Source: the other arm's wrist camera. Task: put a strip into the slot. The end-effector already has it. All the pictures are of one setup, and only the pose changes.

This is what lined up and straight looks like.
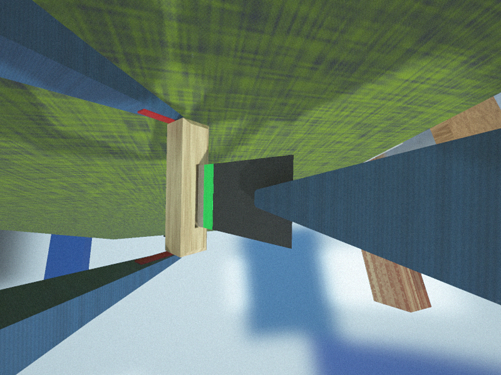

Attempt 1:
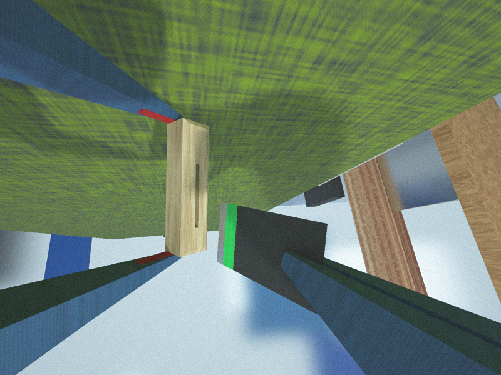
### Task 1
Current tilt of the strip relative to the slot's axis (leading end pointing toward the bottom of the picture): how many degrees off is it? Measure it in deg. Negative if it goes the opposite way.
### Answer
-4
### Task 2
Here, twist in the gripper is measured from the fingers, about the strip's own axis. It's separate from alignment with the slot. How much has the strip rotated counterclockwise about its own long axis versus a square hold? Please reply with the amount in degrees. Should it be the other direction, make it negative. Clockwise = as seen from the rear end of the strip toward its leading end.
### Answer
0
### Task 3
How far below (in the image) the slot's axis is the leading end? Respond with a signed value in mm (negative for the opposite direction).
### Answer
14.0
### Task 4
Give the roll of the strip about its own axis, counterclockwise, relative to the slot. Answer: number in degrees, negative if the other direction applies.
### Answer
0
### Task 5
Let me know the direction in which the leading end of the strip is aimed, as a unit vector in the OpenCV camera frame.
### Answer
[-0.75, -0.09, 0.66]
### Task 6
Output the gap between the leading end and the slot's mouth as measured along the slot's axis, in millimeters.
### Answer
7.3 mm

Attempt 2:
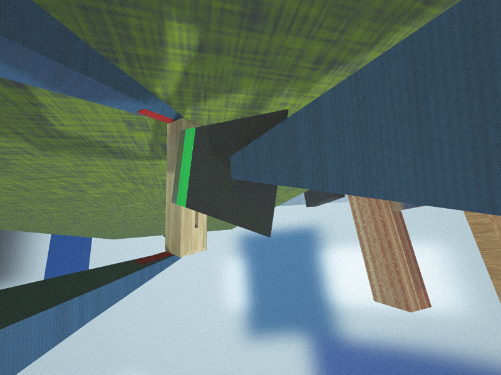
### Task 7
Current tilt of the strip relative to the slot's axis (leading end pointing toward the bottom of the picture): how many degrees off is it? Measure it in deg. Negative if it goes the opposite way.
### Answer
-6
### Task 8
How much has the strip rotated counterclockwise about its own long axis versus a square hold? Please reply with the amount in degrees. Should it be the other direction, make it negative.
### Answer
-6
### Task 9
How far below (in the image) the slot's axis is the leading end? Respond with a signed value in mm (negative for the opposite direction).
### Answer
-11.6
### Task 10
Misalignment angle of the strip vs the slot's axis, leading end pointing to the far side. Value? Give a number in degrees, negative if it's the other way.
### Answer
3
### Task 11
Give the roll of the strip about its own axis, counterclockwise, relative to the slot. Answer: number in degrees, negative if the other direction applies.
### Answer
-3
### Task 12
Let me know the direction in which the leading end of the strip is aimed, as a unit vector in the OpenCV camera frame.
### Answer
[-0.72, -0.12, 0.68]
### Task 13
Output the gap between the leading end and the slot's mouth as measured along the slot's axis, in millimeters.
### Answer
5.6 mm

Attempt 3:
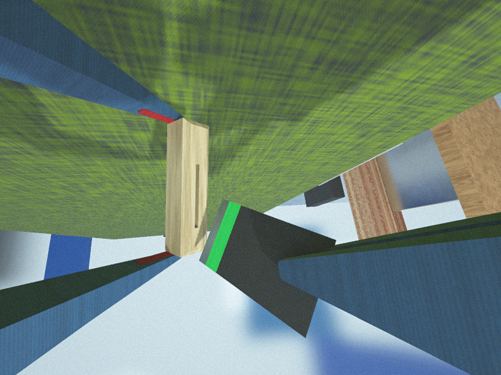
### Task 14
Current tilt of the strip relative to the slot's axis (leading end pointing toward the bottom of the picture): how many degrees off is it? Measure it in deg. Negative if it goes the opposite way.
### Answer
-11
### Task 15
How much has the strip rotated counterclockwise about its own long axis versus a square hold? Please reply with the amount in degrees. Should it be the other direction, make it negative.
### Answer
-18
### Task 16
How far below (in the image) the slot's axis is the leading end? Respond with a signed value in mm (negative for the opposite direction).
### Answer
12.9
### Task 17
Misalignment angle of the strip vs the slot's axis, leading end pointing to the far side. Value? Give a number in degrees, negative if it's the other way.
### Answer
-5
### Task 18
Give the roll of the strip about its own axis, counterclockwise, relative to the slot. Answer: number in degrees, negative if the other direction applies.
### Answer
-17
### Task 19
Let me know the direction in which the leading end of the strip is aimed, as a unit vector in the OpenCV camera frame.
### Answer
[-0.76, -0.22, 0.61]
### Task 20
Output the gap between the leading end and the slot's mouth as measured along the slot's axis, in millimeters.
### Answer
9.2 mm

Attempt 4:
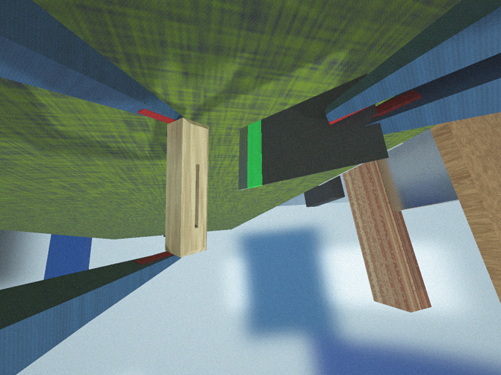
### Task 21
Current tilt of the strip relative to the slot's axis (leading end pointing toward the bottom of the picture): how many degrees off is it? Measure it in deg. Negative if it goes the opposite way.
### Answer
10
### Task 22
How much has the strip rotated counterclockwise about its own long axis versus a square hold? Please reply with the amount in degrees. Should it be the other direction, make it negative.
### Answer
31
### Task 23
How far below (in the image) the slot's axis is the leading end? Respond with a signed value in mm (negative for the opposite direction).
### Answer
-14.8
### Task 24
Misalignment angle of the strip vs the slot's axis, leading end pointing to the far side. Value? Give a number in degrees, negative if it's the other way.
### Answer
-8
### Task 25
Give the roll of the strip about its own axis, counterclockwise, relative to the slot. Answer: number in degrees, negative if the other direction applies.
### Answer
-15
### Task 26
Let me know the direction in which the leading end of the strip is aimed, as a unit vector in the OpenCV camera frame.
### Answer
[-0.82, 0.17, 0.55]
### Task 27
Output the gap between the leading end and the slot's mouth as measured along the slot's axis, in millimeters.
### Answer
19.9 mm

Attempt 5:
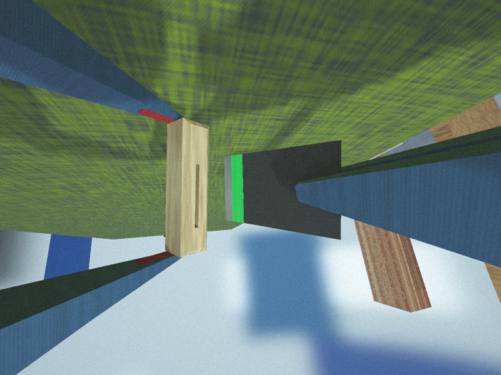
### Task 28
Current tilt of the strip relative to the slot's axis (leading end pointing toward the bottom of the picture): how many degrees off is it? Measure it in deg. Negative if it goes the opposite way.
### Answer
0
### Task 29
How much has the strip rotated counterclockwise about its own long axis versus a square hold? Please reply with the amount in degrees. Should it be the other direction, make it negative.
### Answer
-17
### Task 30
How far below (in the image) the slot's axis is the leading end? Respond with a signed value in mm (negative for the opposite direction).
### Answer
-3.5
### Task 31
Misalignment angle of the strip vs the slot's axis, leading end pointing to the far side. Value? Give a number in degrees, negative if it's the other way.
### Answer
0
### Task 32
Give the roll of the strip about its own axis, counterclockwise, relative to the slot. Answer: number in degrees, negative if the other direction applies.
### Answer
4
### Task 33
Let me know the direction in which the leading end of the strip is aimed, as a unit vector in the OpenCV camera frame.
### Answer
[-0.76, -0.02, 0.65]
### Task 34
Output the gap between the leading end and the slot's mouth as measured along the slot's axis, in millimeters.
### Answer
11.7 mm

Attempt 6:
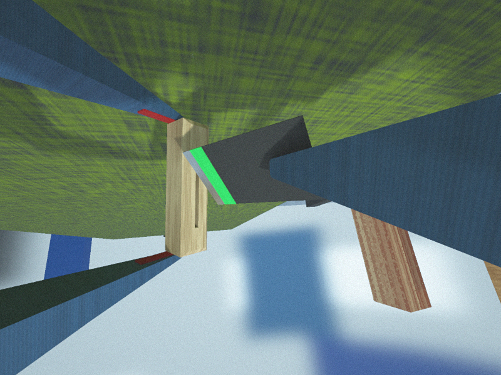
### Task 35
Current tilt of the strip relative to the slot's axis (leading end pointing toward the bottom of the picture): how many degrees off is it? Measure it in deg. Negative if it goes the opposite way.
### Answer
6
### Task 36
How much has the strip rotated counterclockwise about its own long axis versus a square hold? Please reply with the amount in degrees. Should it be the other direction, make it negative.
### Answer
30
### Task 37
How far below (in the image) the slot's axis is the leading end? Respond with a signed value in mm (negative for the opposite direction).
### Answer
-6.4
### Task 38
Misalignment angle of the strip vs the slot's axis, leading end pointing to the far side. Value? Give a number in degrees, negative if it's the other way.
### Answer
-6
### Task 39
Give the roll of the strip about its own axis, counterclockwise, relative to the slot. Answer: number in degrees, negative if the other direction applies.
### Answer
41
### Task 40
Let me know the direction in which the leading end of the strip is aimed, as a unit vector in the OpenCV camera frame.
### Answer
[-0.81, 0.08, 0.57]
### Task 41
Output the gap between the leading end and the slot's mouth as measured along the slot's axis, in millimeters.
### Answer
6.9 mm

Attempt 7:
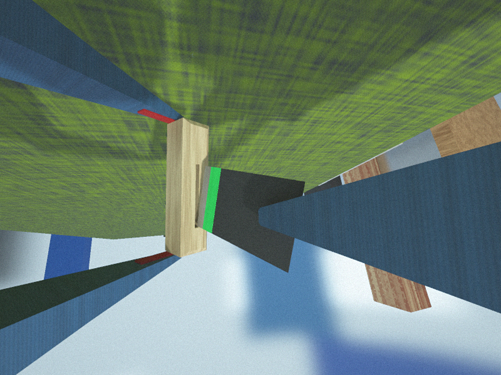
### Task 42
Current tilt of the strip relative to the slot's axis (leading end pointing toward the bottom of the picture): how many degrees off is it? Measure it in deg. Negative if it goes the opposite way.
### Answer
-9
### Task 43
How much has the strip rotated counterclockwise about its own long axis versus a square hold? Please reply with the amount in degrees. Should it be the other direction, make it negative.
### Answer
0
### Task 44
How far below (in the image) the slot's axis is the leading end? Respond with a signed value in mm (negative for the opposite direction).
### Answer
0.1
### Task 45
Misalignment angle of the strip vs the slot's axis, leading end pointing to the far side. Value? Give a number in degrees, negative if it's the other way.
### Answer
-1
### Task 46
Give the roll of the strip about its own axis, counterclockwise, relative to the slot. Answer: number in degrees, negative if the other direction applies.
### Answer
-1
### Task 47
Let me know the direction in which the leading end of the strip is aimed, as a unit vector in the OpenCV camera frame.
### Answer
[-0.75, -0.18, 0.64]
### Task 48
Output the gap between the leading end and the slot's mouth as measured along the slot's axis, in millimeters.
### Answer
2.3 mm
